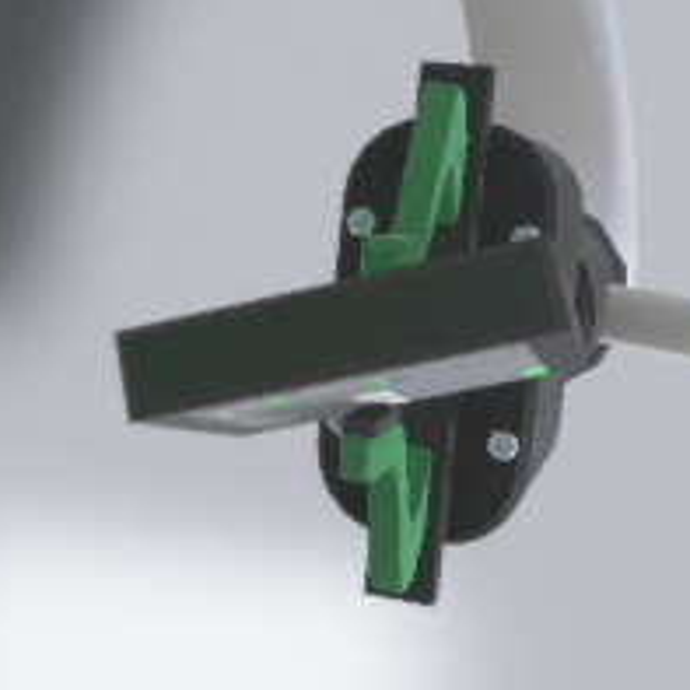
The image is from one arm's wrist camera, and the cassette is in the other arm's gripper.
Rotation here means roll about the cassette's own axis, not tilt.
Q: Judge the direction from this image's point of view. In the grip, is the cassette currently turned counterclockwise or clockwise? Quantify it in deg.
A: counterclockwise, 20°
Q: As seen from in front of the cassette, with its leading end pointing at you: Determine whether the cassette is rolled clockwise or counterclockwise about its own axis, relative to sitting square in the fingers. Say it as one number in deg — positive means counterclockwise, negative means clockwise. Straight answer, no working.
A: +20
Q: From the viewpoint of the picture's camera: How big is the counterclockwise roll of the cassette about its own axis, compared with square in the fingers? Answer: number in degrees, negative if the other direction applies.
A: +20
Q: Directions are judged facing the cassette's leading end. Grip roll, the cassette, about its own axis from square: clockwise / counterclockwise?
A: counterclockwise
